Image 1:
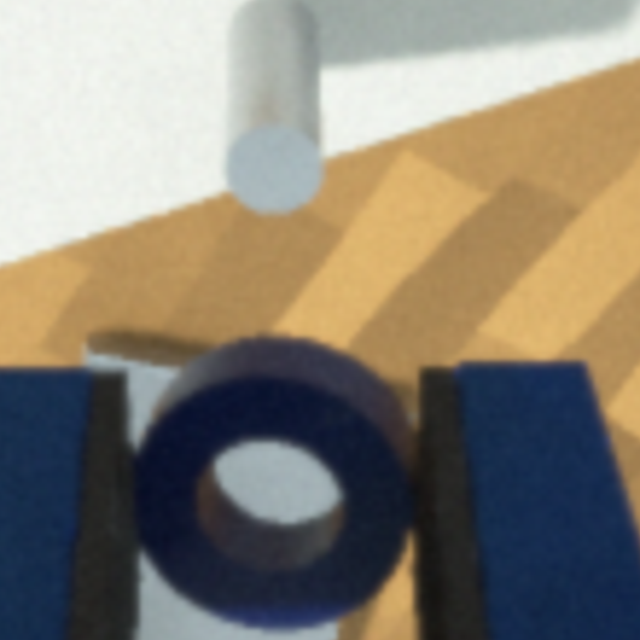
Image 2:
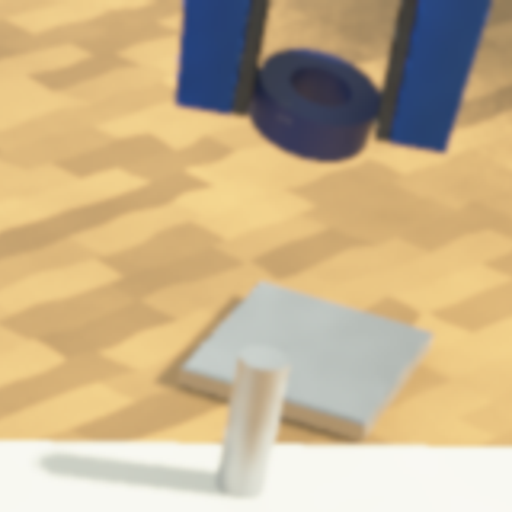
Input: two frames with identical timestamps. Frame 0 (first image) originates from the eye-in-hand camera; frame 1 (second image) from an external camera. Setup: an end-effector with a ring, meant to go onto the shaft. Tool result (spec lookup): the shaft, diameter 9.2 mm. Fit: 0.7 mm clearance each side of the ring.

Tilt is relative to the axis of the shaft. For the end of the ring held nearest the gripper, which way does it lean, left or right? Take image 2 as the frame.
right

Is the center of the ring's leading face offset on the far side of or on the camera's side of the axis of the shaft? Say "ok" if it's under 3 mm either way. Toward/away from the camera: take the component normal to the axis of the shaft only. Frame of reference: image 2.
ok

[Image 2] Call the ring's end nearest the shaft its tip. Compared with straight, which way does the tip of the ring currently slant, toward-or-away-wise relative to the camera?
Away from the camera
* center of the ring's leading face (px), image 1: (282, 460)
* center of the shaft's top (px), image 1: (274, 170)
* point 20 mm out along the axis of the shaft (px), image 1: (275, 291)
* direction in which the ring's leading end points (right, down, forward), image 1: [0.13, -0.49, 0.86]
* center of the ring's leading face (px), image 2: (307, 124)
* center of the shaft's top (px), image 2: (264, 357)
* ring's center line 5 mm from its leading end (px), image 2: (316, 99)
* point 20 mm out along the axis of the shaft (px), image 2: (284, 254)
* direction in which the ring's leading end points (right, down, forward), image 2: [-0.22, 0.63, 0.75]
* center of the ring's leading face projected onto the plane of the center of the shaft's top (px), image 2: (262, 358)
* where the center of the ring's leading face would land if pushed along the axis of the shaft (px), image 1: (278, 165)
